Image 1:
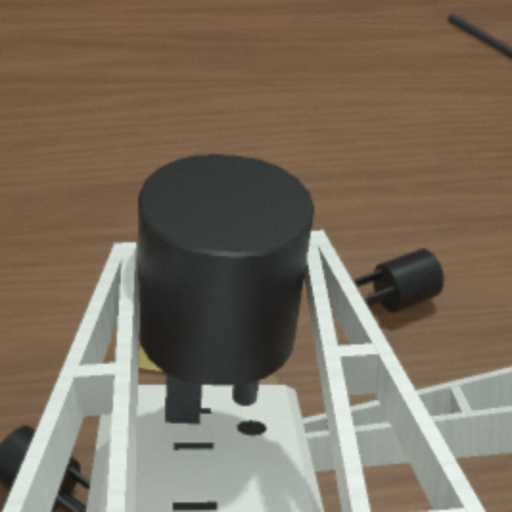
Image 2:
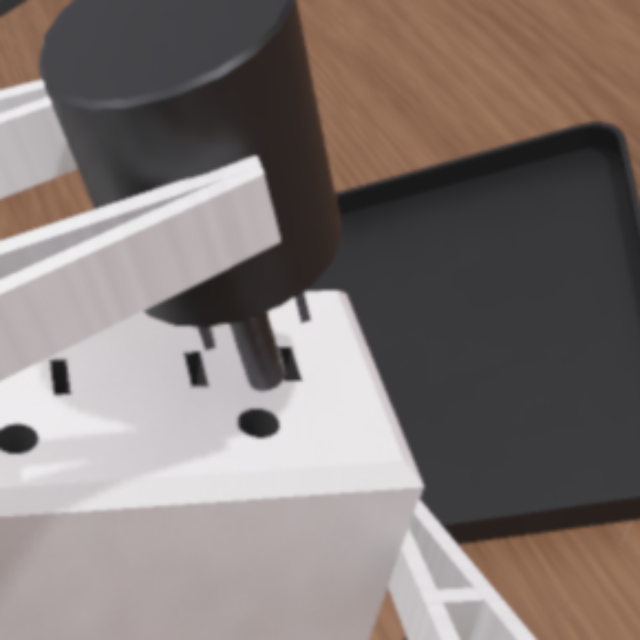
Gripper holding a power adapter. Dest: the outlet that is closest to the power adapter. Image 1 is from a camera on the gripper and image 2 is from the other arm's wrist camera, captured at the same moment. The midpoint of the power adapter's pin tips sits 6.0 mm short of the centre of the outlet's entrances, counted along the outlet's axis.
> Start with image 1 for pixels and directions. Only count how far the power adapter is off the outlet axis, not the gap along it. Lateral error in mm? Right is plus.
-1.7 mm

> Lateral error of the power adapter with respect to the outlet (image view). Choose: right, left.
Left

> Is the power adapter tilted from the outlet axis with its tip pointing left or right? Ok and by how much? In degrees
Left, 1.4°

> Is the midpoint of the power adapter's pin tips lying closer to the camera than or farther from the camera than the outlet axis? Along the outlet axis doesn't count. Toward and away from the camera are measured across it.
Farther

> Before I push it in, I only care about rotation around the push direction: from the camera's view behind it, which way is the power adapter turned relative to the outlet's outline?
Clockwise

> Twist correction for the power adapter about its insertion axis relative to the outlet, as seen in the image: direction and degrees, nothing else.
counterclockwise 3.7°

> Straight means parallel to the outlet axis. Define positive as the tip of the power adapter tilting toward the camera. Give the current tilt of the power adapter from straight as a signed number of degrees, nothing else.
-19.8
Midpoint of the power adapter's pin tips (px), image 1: (212, 396)
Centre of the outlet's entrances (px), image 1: (220, 427)
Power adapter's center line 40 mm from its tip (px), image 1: (225, 227)
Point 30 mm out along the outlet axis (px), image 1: (227, 278)
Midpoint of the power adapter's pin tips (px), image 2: (260, 348)
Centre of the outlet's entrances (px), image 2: (249, 392)
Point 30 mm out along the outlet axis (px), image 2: (281, 190)
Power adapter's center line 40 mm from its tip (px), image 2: (175, 67)
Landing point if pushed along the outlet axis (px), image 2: (255, 383)
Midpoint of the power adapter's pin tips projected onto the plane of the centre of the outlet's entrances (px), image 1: (211, 424)

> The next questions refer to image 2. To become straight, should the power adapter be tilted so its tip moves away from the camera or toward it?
It should be tilted so its tip moves toward the camera.

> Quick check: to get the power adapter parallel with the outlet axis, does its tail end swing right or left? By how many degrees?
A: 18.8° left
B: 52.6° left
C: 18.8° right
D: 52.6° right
C

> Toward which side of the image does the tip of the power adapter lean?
Right
